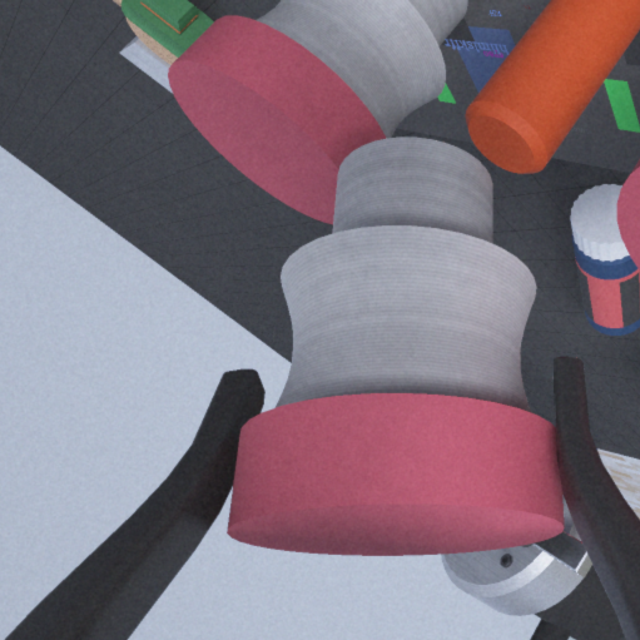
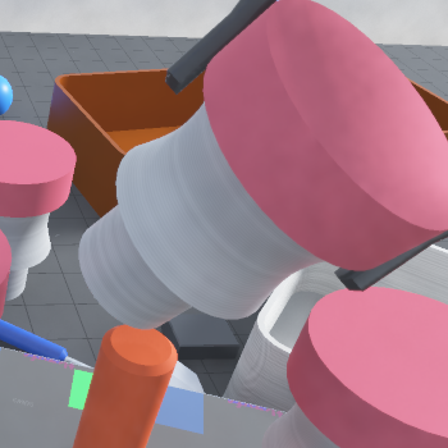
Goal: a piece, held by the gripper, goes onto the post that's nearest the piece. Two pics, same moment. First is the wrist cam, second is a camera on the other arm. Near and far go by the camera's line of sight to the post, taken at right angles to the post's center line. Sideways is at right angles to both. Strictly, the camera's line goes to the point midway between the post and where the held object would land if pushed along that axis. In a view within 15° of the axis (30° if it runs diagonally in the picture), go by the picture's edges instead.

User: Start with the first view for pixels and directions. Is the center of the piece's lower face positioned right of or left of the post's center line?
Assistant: left
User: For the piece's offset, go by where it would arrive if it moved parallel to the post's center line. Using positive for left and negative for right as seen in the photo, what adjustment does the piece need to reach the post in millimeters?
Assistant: -8.8 mm
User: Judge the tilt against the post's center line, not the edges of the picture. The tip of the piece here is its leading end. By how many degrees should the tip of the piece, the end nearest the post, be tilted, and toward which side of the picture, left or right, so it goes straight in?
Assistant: 28° to the right
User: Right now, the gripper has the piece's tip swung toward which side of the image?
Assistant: Left
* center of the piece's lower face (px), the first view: (416, 185)
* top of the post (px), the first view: (501, 145)
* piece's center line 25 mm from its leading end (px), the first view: (412, 295)
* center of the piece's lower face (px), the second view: (126, 275)
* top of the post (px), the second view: (141, 344)
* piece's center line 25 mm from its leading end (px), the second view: (197, 225)
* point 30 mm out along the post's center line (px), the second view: (170, 252)
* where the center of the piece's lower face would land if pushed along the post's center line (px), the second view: (111, 326)
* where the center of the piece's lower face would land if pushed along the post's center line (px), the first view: (463, 124)
